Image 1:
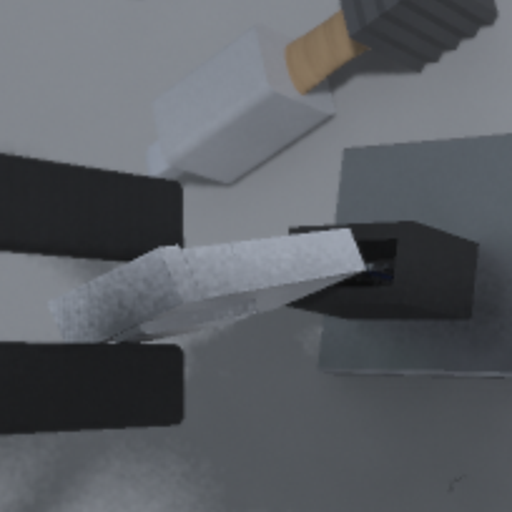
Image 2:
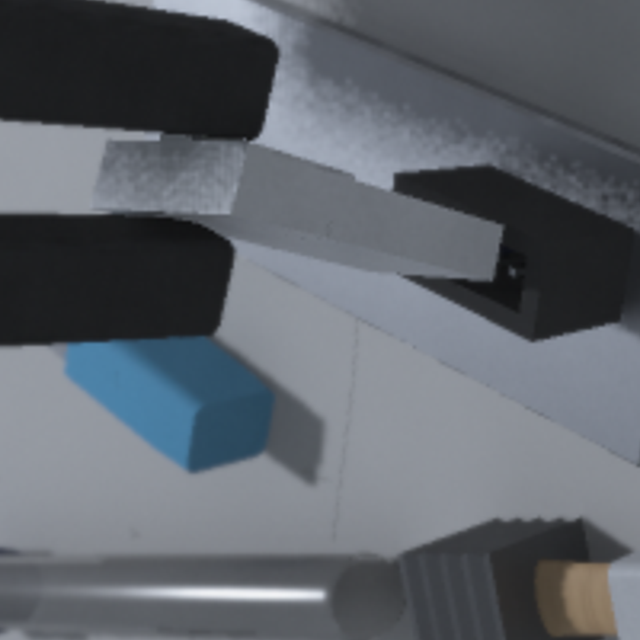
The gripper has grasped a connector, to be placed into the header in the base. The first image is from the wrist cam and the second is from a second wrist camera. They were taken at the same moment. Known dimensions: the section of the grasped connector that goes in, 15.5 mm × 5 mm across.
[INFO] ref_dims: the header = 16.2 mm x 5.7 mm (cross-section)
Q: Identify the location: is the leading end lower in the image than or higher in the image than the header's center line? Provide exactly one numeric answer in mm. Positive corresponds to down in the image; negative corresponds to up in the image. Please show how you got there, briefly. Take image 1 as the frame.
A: Leading end at (311, 269), header at (344, 264)
Gap along the axis ≈ 3.5 mm
Pushed straight in, it lands at (336, 275)
Its miss has a component of 13.5 px down in the image
Scale that way ≈ 8.36 px/mm
Offset = 13.5 / 8.36 = 1.6 mm
Final answer: 1.6
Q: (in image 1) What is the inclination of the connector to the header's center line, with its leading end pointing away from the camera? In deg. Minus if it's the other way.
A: 9
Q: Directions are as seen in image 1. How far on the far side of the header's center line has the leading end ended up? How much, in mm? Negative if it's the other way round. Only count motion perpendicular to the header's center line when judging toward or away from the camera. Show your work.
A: Image 1: leading end at (311, 269), header at (344, 264)
Image 2: leading end at (438, 250), header at (461, 256)
Let g be the gap along the axis, d the offset away from image 1's camera, and s the offset downward in image 1
s ≈ 1.6 mm
In image 1 it looks 3.1 mm out along the axis: 0.77 g + 0.64 d = 3.1
In image 2 it looks 1.8 mm out along the axis: 0.78 g - 0.49 d - 0.38 s = 1.8
Solving: g = 3.5 mm, d = 0.6 mm
Final answer: 0.6
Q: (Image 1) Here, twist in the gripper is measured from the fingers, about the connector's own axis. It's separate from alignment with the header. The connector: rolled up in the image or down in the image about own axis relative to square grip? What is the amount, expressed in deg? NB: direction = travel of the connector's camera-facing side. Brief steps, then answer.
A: Across its leading end, its midline runs from (303, 249) to (320, 289)
Square in the fingers, that would run from (308, 248) to (315, 290)
So it's rolled about 17° up in the image
Final answer: Up, 17°
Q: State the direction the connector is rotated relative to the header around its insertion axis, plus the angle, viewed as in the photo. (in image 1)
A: counterclockwise, 17°
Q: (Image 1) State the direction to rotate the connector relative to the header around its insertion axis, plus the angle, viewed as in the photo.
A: clockwise, 17°
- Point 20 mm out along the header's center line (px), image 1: (184, 220)
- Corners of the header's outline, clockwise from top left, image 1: (298, 242), (397, 238), (392, 286), (293, 288)
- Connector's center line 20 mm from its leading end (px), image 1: (156, 295)
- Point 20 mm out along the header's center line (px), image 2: (251, 288)
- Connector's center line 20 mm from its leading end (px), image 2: (225, 192)
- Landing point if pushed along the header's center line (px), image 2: (471, 245)
